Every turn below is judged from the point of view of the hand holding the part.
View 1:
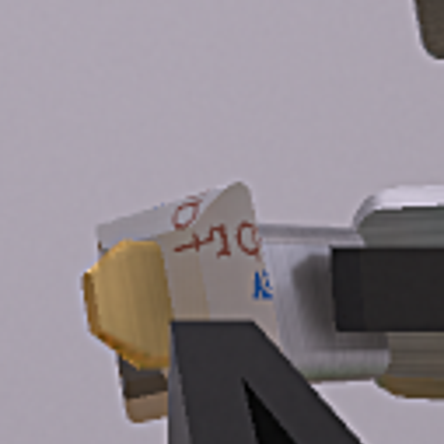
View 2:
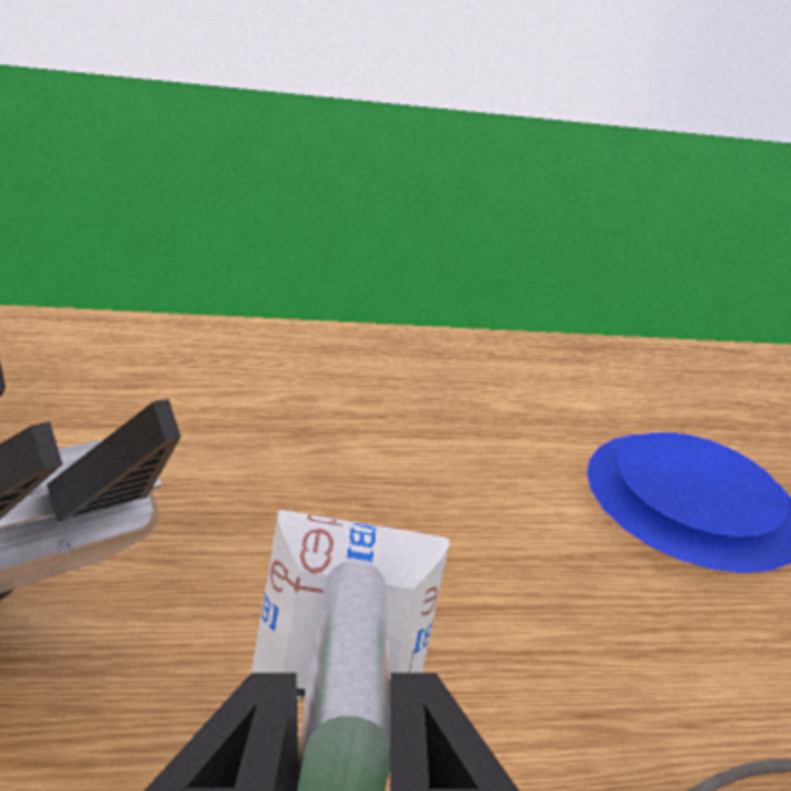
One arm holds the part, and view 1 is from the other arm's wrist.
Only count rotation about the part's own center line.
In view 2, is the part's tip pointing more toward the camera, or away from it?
Away
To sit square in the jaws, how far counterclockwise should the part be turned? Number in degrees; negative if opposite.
10.6
